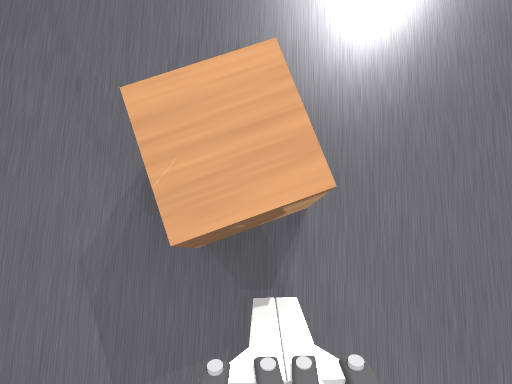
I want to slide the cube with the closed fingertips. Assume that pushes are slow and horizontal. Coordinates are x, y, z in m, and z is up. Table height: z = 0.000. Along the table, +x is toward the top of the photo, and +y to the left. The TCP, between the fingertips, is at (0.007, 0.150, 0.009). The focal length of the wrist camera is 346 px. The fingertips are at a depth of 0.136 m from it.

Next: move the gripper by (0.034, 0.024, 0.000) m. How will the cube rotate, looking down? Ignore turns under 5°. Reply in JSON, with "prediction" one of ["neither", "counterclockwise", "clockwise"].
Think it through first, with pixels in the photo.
The push goes from (275, 309) to (215, 222).
In the photo, it goes mostly up.
The center of mass is at (230, 158). Projected to the push's height, it's at (232, 168).
The push's line passes left of the center of mass.
Pushing up, left of the center of mass, turns it clockwise.
Answer: {"prediction": "clockwise"}
